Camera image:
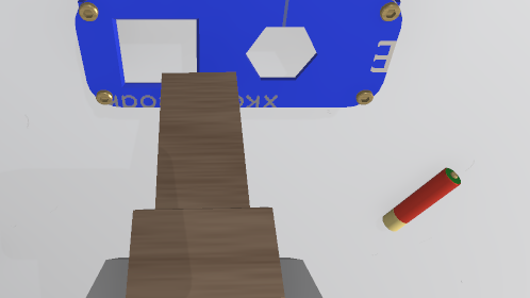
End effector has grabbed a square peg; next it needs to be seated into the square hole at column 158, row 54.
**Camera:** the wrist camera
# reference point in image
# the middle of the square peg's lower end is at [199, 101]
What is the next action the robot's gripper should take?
Shift the square peg 14.4 mm left and 3.3 mm toward the camera. Then slide it straight in.

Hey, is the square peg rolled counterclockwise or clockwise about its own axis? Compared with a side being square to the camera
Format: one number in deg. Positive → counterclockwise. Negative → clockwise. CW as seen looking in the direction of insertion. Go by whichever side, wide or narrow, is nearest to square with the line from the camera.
-1
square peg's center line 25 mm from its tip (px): [200, 156]
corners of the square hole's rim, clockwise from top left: [115, 21], [196, 21], [196, 85], [124, 85]
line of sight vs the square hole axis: 35°
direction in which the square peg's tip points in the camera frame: [-0.02, -0.75, 0.66]
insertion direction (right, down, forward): [0.00, -0.75, 0.66]
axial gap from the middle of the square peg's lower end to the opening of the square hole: 18.9 mm
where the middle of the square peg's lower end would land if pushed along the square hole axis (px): [199, 65]
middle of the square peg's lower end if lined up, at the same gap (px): [154, 90]
